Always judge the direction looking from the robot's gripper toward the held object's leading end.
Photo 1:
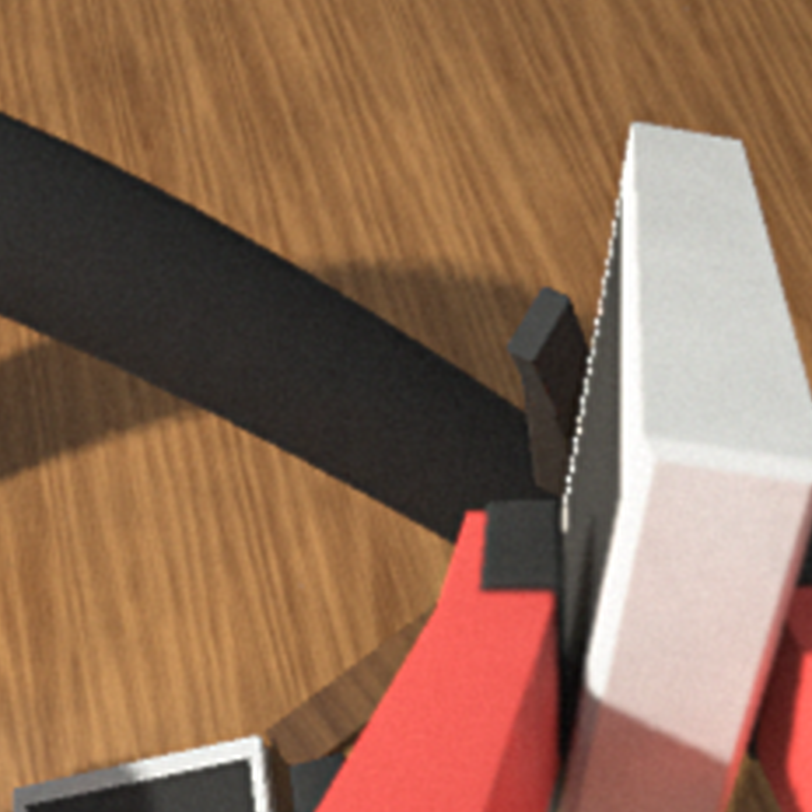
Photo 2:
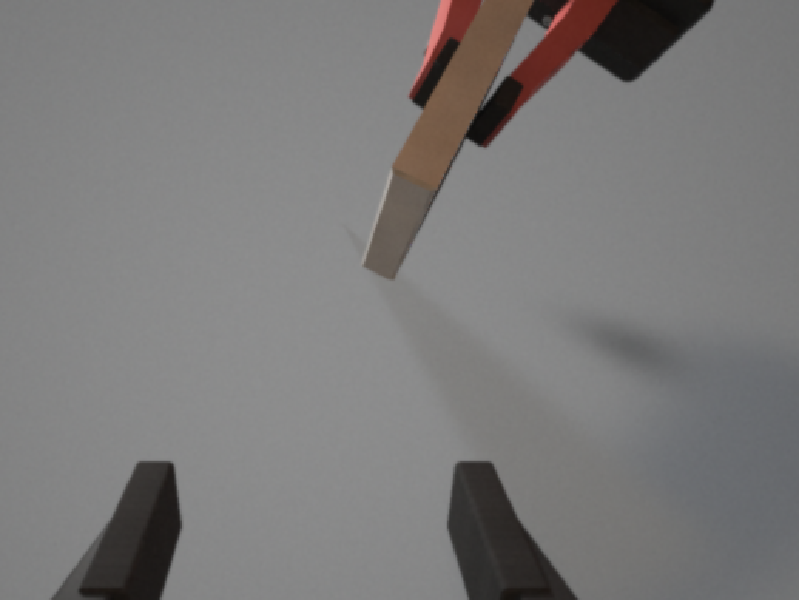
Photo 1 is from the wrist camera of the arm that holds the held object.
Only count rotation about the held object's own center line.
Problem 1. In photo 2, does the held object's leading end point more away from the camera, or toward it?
Toward
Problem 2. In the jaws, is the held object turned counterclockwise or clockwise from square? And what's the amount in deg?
9° clockwise
